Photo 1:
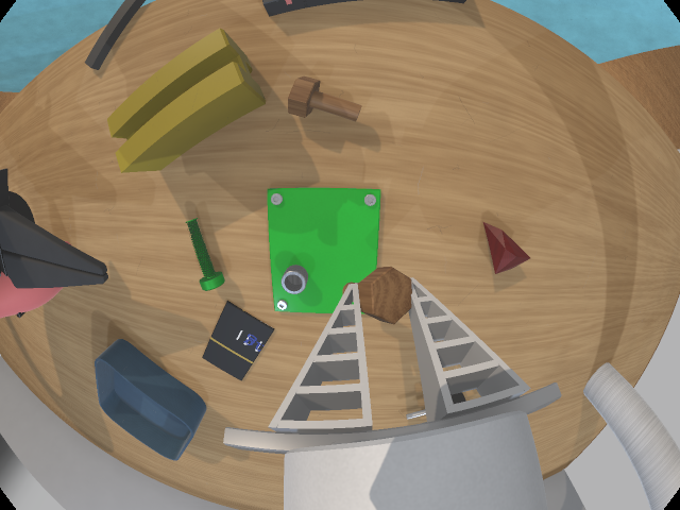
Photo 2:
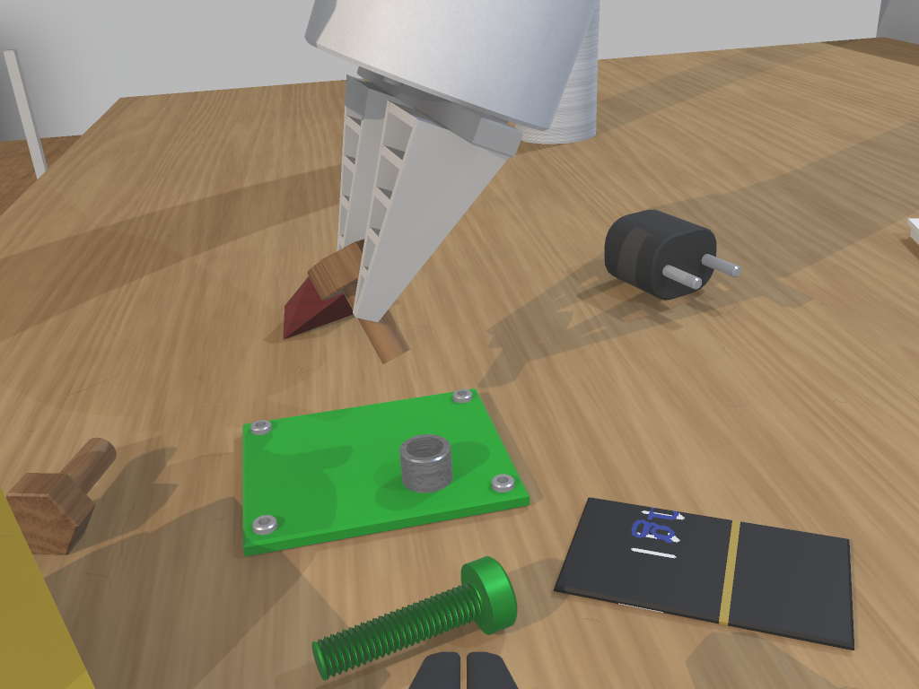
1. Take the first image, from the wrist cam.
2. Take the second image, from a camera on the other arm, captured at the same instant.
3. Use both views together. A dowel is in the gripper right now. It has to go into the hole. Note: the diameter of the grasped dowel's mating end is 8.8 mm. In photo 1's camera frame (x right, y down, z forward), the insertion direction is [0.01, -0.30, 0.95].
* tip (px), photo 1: (350, 291)
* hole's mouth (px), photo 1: (293, 283)
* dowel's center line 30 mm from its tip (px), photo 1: (389, 295)
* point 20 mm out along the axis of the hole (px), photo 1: (285, 300)
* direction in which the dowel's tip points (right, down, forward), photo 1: [-0.43, 0.08, 0.90]
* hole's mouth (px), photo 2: (424, 447)
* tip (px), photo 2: (396, 356)
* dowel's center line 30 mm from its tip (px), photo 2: (344, 262)
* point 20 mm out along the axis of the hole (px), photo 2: (419, 378)
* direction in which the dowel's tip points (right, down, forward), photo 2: [0.48, 0.88, 0.05]
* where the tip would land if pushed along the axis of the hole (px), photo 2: (400, 394)
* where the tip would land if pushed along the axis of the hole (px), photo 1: (350, 281)
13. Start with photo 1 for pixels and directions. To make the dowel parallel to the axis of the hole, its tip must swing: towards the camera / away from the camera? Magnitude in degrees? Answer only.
towards, 27°
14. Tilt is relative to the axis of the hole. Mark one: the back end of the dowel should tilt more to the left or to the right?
left
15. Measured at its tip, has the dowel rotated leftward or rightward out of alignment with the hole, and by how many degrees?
Leftward, 21°
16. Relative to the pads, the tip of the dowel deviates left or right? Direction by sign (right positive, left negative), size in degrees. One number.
-28
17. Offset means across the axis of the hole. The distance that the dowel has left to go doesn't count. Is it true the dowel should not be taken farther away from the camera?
No
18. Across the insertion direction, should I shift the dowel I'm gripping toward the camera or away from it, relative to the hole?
I should shift it away from the camera.
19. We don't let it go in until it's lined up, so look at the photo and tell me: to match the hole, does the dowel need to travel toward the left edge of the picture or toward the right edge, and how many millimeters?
Toward the left edge, 28.4 mm
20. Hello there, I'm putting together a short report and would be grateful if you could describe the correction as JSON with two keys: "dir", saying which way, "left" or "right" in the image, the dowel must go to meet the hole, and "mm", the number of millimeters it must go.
{"dir": "left", "mm": 28.4}
